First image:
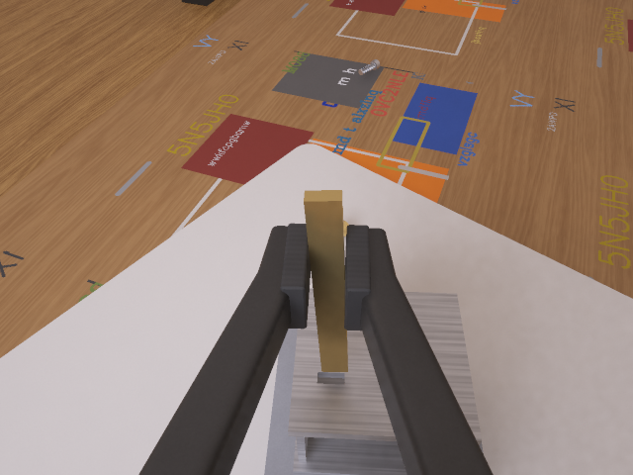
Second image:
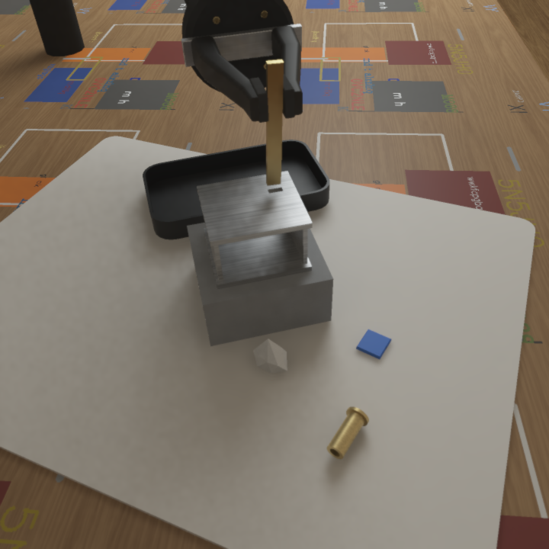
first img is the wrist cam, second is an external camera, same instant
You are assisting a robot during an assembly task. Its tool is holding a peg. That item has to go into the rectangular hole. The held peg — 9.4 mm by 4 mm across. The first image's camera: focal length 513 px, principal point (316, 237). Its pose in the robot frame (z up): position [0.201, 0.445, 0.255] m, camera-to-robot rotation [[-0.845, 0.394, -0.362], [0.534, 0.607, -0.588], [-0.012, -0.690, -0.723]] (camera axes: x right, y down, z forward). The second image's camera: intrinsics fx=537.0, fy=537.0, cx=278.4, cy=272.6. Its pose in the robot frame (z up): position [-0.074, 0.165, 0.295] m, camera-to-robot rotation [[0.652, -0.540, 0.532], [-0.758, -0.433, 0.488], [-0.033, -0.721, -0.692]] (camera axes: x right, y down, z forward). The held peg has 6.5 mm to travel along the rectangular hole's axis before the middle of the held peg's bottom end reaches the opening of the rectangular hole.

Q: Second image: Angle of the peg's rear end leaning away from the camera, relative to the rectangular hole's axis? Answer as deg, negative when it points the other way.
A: 0
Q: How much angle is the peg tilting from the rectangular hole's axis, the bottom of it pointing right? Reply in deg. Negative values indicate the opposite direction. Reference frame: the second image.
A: -3
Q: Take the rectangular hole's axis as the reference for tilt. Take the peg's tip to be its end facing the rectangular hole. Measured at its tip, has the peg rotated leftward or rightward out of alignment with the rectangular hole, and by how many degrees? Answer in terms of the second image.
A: Leftward, 3°
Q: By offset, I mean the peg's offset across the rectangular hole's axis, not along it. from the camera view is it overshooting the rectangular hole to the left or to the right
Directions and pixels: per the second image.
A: to the left
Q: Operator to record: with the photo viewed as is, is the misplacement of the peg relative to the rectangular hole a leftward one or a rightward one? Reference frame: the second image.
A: Leftward
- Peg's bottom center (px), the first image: (335, 366)
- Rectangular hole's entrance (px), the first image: (331, 378)
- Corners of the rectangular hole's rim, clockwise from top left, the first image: (317, 371), (344, 373), (344, 384), (317, 383)
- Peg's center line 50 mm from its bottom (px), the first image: (328, 277)
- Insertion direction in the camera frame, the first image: [0.01, 0.69, 0.72]
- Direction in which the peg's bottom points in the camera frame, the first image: [0.06, 0.69, 0.72]
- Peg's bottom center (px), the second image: (273, 183)
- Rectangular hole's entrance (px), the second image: (275, 190)
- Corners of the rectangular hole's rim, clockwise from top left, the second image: (267, 189), (281, 187), (283, 190), (269, 193)
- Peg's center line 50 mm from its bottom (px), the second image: (274, 113)
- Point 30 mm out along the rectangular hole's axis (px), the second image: (273, 151)
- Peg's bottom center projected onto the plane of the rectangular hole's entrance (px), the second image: (273, 191)
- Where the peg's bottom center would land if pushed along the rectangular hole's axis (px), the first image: (334, 375)
